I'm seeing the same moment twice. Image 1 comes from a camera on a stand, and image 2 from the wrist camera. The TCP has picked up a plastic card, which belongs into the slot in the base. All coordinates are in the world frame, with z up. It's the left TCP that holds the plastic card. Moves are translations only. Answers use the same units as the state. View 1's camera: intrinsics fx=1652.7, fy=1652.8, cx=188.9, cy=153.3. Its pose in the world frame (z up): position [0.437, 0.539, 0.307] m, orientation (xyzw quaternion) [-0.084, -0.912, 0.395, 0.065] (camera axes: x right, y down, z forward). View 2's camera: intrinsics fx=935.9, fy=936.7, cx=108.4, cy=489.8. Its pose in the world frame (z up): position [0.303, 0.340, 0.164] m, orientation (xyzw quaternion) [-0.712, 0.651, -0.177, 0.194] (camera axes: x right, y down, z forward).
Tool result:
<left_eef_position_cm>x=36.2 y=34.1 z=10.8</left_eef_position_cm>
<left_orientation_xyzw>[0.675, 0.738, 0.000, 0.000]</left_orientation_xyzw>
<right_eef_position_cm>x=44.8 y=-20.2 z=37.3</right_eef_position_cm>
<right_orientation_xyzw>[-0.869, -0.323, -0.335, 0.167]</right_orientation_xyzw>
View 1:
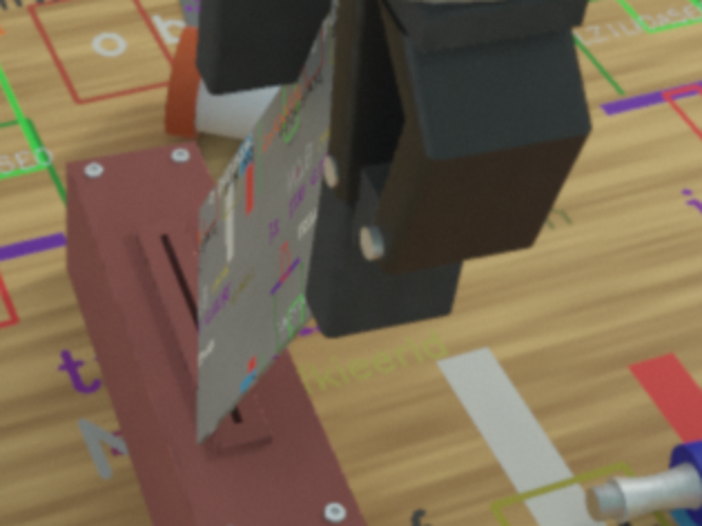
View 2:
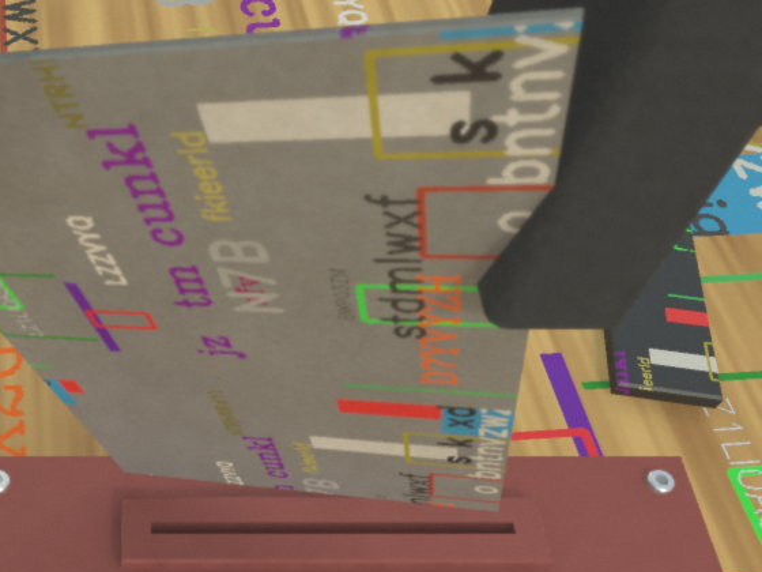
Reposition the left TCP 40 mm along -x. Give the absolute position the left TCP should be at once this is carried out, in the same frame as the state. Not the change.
x=32.2 y=34.1 z=10.8
